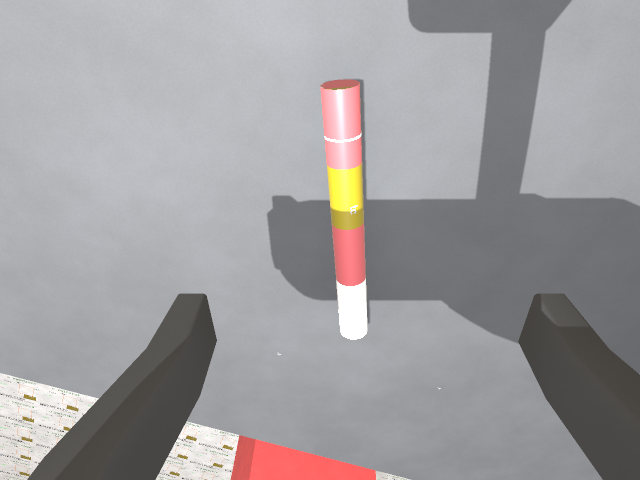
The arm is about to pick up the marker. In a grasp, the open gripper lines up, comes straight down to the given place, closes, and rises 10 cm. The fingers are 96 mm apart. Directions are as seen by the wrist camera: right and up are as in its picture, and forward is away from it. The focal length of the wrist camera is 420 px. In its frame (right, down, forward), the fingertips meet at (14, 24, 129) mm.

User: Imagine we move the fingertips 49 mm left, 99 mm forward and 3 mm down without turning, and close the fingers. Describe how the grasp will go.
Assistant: A finger hits the marker on the way in.

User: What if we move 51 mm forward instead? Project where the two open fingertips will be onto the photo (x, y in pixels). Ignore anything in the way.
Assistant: (242, 297) and (467, 296)

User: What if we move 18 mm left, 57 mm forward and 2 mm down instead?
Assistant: (204, 298) and (421, 298)

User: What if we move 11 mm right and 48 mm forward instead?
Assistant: (267, 297) and (495, 297)

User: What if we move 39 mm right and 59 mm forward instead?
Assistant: (331, 294) and (547, 294)
